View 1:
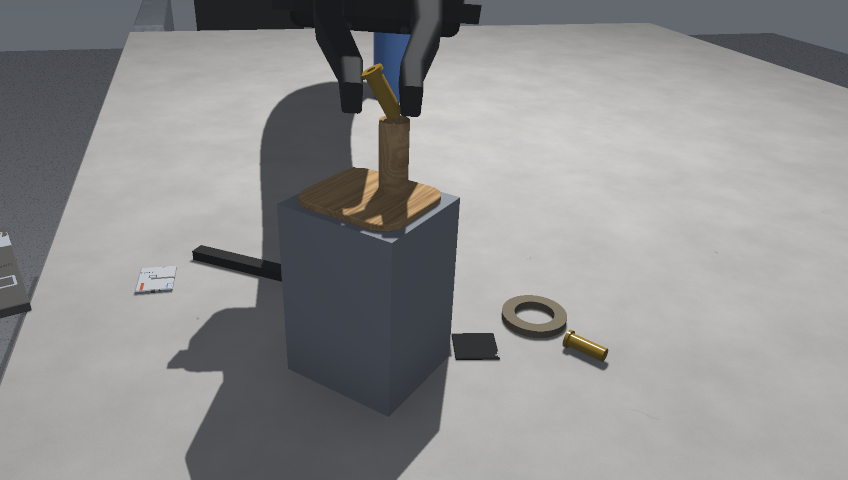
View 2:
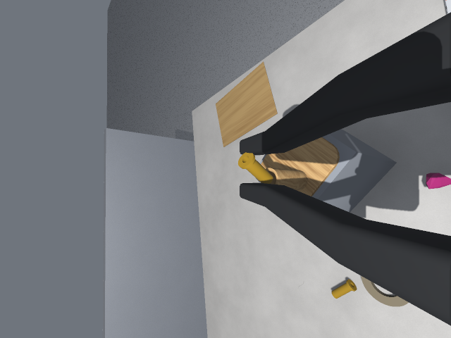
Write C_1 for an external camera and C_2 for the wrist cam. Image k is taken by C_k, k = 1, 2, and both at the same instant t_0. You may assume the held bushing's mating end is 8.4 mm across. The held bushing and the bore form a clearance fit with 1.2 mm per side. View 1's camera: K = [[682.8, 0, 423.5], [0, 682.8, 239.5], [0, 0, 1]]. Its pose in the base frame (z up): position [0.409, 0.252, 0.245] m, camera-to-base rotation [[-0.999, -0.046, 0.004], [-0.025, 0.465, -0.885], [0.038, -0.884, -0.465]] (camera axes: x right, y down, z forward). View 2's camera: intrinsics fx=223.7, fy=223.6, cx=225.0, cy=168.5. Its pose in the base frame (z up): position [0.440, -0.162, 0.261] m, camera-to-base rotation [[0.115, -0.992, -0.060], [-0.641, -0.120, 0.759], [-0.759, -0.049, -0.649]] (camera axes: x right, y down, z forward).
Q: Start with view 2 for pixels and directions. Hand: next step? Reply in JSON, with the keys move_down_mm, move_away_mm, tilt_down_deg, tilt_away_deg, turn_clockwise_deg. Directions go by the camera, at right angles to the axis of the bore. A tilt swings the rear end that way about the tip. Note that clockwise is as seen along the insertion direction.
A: {"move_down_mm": -0.4, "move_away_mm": 0.5, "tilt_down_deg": 29, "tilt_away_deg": 1, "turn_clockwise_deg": 0}
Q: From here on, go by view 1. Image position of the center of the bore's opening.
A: (394, 119)
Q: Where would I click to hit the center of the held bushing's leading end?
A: (395, 114)
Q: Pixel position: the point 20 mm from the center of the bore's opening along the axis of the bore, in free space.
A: (395, 78)
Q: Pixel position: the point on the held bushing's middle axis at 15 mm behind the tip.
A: (380, 87)
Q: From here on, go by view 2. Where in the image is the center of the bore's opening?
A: (268, 179)
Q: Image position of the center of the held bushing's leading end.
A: (267, 179)
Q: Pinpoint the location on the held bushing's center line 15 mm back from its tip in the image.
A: (254, 167)
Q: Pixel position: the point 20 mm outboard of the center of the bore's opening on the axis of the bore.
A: (248, 178)
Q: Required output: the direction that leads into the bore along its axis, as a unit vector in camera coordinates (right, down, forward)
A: [0.76, 0.05, 0.65]
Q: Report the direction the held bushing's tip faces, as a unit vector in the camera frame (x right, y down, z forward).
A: [0.64, 0.52, 0.56]
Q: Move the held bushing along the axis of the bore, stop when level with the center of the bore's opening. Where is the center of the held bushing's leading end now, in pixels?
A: (269, 179)
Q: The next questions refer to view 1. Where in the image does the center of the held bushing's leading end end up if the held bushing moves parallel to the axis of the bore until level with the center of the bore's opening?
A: (395, 119)
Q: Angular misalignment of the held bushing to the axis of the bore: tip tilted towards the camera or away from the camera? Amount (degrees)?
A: 1 degree away
